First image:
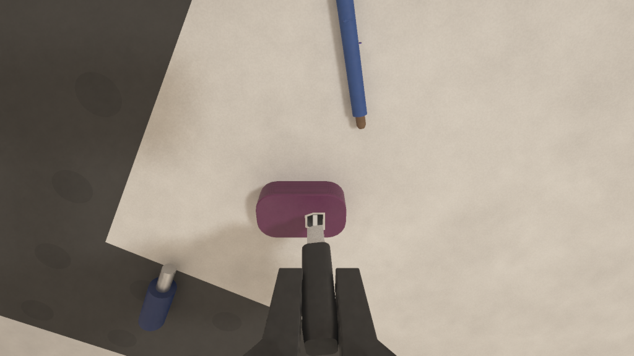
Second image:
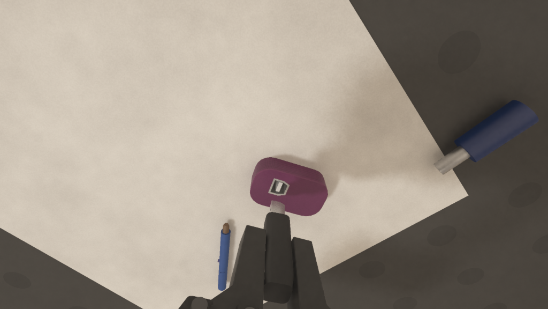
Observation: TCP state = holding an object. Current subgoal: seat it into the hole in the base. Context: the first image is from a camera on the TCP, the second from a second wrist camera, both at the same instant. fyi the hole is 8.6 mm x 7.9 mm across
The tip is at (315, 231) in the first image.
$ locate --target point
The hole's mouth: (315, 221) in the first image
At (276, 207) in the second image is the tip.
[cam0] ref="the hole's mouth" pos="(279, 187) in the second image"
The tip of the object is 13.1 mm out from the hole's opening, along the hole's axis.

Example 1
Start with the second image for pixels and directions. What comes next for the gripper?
Swing the object's tail end 5° further from the camera, pivoting on its tip. Roll it 6° clockwise, as seen from its tail end. Shift the object 1.6 mm to the right and 3.4 mm nearer to the camera. Then push it straight in.
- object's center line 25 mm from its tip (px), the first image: (317, 276)
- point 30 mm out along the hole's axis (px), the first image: (314, 264)
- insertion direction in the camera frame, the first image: [0.00, -0.47, 0.88]
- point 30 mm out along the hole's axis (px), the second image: (280, 224)
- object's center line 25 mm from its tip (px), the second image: (276, 239)
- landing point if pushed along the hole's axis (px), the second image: (276, 192)
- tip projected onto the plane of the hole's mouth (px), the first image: (315, 215)
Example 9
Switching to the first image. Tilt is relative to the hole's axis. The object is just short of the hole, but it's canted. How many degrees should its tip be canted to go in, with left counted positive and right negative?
-2°
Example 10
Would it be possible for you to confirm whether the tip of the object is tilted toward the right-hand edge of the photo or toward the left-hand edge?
It is tilted toward the left-hand edge.
